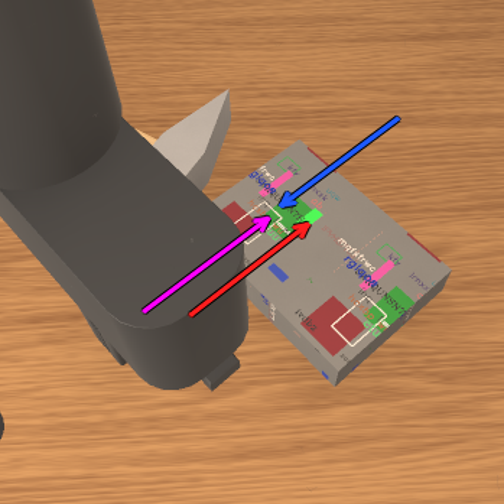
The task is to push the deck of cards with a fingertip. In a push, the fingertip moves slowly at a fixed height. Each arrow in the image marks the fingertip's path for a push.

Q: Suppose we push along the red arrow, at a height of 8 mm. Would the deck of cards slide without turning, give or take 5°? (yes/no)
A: no
